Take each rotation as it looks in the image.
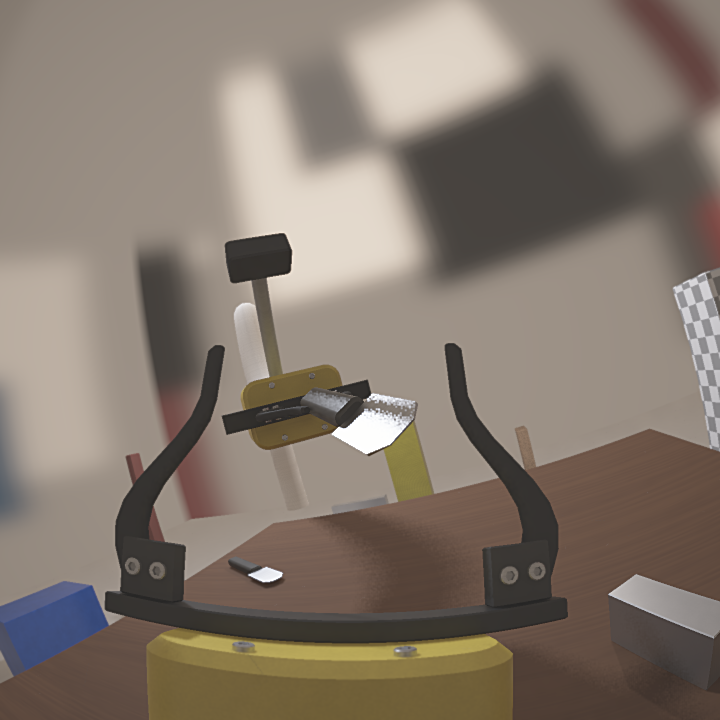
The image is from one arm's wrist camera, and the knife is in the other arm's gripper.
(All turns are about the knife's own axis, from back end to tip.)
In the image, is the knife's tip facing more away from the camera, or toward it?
Toward
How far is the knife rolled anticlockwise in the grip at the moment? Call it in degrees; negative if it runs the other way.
30
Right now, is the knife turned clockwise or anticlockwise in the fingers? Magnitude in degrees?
Anticlockwise, 30°
